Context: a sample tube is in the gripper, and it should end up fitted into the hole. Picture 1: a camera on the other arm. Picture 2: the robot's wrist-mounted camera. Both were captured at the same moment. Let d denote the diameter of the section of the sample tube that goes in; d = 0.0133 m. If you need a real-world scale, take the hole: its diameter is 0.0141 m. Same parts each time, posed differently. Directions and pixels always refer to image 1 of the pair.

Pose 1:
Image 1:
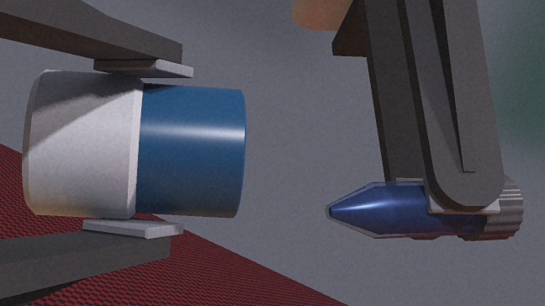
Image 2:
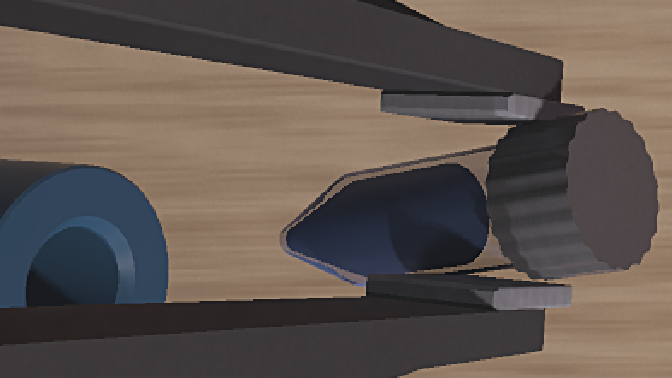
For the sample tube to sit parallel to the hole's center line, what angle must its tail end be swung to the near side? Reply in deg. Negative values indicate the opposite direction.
12
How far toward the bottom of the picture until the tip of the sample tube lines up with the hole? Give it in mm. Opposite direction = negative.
-12.0
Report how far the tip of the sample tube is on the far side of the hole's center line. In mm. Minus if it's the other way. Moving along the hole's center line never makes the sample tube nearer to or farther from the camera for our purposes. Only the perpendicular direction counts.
3.2

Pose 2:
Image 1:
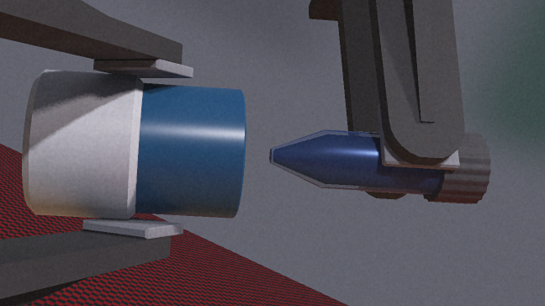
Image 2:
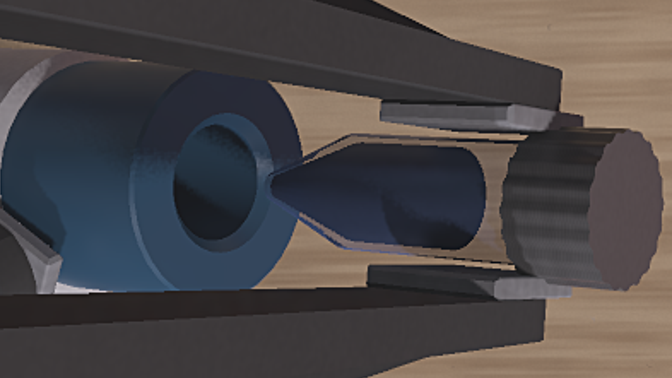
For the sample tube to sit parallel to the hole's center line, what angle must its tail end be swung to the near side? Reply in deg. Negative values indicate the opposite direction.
0
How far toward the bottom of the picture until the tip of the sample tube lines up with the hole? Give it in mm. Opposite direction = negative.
0.0
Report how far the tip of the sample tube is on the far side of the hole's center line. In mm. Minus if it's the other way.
0.0

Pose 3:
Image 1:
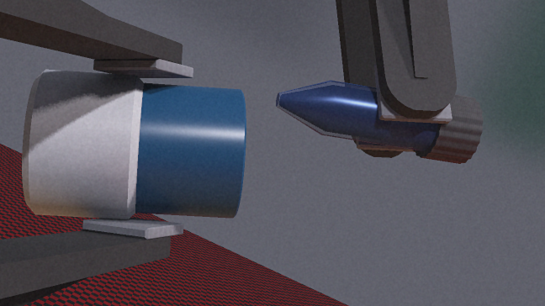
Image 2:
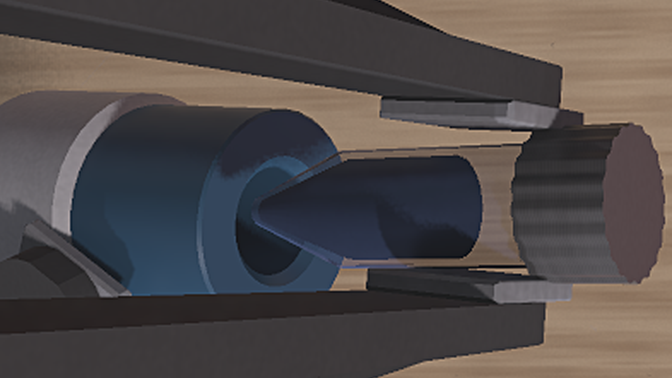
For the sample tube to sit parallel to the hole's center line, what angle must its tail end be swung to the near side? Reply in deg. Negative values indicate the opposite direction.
3
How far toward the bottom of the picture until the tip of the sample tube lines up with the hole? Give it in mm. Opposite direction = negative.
13.0
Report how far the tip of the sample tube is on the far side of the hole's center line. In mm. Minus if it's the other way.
7.4

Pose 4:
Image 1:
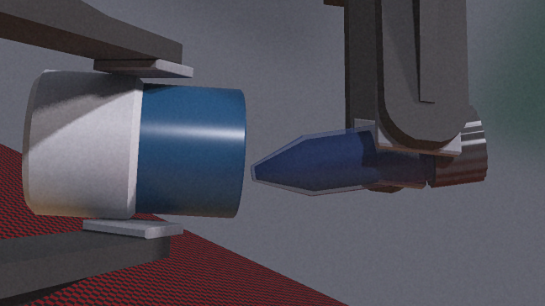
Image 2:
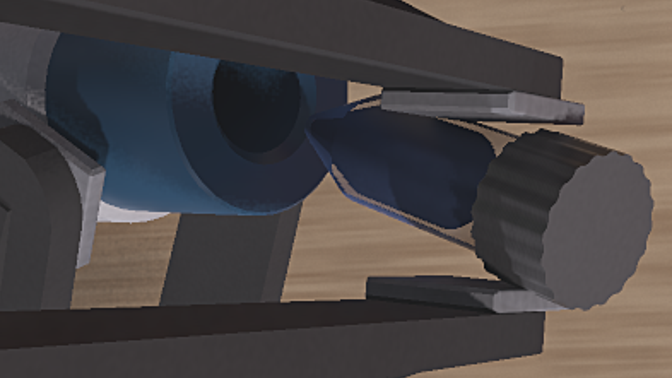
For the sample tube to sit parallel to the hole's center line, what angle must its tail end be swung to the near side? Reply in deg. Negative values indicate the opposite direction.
-11
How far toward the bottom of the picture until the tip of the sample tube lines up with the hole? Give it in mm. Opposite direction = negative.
-4.2
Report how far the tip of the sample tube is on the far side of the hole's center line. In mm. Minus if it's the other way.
-5.2
